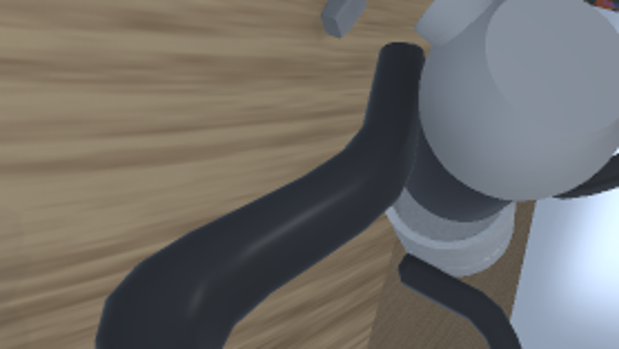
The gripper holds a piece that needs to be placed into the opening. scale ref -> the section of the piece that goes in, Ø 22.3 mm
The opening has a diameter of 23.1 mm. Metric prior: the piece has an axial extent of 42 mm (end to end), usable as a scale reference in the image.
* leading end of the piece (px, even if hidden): (456, 162)
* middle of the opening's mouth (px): (447, 183)
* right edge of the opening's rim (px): (505, 173)
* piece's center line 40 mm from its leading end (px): (556, 64)
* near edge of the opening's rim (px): (457, 239)
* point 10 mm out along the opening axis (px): (444, 167)
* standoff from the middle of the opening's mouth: 18.2 mm
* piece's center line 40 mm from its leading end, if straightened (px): (442, 61)
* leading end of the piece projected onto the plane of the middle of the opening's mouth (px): (461, 191)

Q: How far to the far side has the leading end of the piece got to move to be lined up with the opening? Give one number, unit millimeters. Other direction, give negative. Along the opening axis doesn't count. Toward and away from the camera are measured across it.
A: +2.1

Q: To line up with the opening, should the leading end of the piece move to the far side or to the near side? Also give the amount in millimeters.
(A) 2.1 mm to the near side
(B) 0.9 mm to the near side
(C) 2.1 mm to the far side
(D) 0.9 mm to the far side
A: C
